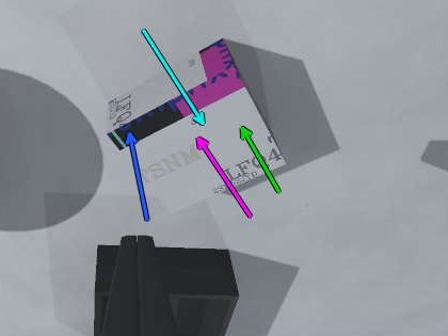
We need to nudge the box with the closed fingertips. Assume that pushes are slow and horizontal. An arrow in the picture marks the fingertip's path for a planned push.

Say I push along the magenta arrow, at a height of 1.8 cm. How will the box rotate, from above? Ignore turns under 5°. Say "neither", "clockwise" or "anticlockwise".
neither
